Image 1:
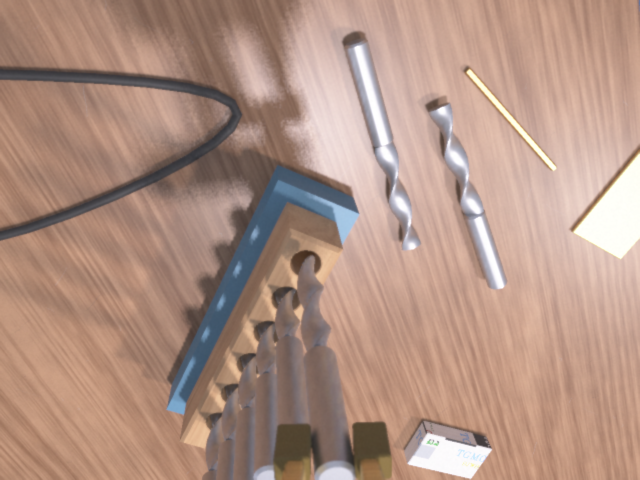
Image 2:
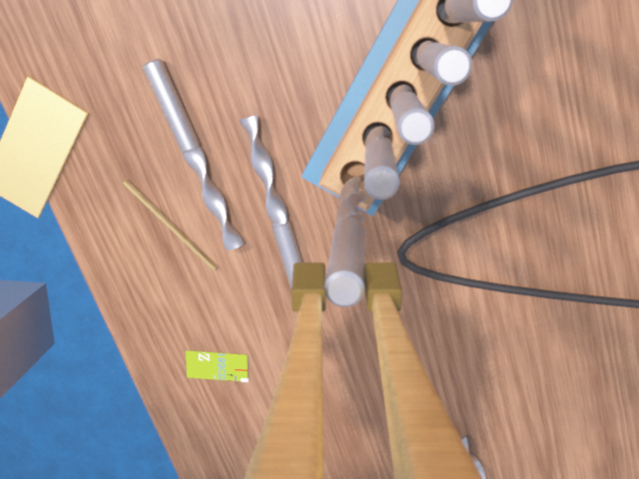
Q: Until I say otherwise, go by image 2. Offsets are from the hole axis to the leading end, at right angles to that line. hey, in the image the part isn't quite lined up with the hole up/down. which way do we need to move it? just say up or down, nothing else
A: up

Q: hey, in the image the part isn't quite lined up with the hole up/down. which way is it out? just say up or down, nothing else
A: down
